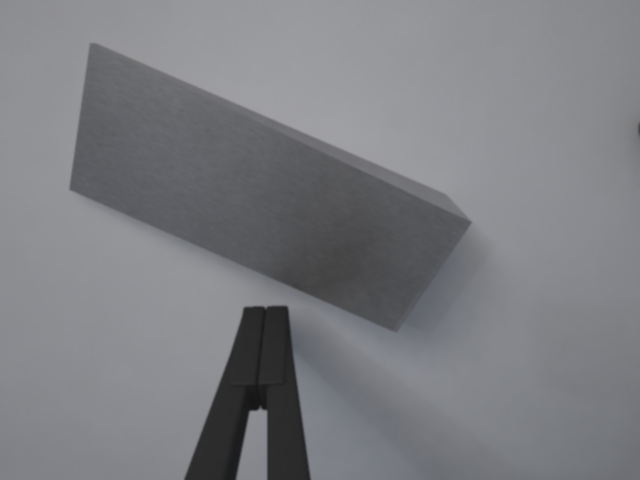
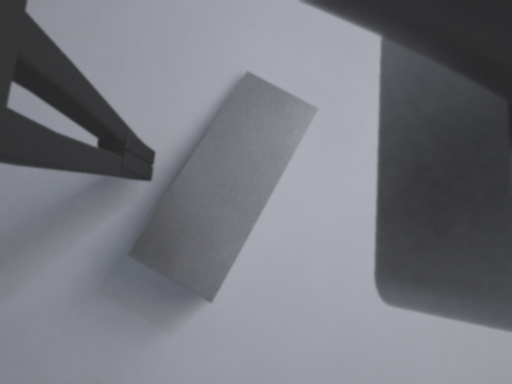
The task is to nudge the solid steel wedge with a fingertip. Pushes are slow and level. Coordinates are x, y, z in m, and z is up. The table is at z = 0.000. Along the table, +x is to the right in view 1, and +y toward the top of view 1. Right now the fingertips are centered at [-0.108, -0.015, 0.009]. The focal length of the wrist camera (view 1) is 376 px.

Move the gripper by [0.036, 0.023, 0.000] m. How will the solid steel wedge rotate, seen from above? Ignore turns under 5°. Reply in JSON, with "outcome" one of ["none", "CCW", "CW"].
{"outcome": "CCW"}
